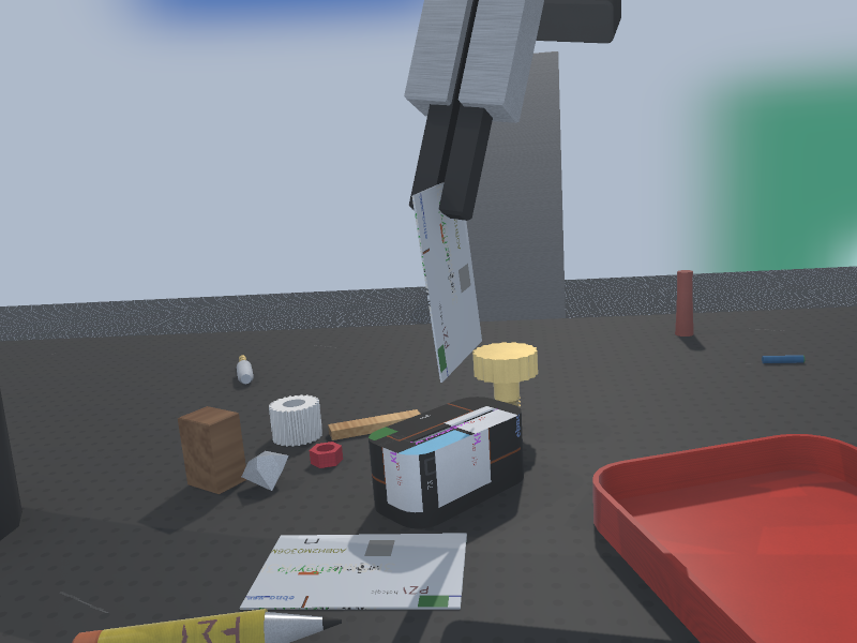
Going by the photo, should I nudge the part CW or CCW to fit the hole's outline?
Nudge it 24° CW.
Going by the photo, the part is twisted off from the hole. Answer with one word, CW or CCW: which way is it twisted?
CCW
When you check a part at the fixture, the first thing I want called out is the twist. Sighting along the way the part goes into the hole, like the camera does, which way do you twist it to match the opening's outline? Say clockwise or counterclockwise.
clockwise
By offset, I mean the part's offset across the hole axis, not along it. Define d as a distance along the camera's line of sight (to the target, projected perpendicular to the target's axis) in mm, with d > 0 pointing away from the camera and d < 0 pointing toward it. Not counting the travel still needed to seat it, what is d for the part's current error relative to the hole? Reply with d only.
4.1
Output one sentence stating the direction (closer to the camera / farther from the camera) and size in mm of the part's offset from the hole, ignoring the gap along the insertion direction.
The part is 4.1 mm farther from the camera.
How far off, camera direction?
4.1 mm too far from the camera.
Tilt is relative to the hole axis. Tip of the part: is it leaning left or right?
Right.
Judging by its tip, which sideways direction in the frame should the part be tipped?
Left
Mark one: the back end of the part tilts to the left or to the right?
left
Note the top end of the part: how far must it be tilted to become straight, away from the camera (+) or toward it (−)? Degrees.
4°
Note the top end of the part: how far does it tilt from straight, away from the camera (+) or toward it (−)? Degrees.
-4°
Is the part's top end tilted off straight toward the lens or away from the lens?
Toward the lens, 4 degrees.
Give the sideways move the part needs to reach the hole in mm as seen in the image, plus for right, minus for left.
-5.1 mm
